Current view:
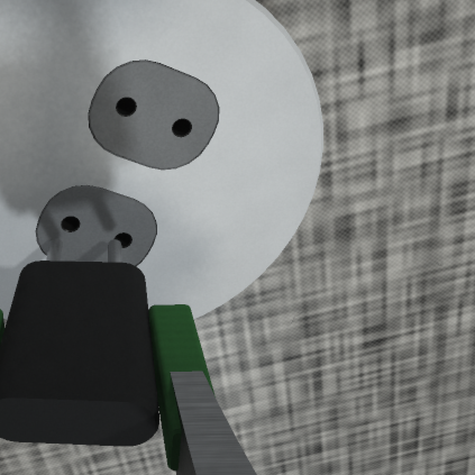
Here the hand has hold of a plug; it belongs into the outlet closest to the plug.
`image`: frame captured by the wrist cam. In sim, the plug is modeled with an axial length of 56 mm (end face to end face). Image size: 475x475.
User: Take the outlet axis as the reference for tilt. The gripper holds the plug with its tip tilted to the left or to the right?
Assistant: The tip is tilted to the right.
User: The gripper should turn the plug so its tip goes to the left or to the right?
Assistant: So the tip goes to the left.
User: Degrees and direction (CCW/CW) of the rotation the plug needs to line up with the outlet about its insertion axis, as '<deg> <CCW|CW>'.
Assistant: 24 CW
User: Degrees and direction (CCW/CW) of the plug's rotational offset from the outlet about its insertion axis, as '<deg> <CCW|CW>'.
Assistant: 24 CCW
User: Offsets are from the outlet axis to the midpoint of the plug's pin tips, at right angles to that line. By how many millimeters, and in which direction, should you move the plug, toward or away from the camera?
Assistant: 1.6 mm toward the camera
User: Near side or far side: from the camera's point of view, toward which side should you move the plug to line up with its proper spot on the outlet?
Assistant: Near side
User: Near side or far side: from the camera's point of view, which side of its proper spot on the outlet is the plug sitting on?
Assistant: Far side
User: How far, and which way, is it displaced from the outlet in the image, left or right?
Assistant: 4.2 mm left
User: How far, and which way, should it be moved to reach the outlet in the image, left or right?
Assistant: 4.2 mm right
